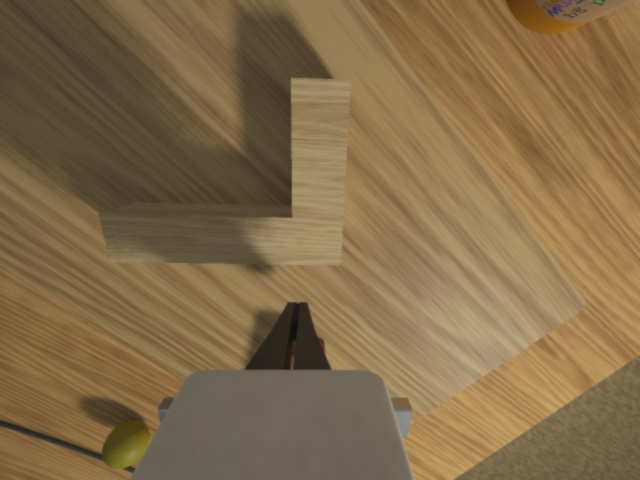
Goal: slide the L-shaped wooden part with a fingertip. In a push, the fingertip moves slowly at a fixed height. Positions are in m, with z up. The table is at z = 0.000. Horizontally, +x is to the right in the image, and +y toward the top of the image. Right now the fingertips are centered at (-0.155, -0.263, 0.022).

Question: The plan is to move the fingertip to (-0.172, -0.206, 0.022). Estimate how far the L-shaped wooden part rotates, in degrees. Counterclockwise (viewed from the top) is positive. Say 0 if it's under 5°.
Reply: 0

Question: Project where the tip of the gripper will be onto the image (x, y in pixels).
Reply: (264, 225)

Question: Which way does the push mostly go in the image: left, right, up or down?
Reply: up

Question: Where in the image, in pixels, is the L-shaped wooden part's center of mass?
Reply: (260, 207)
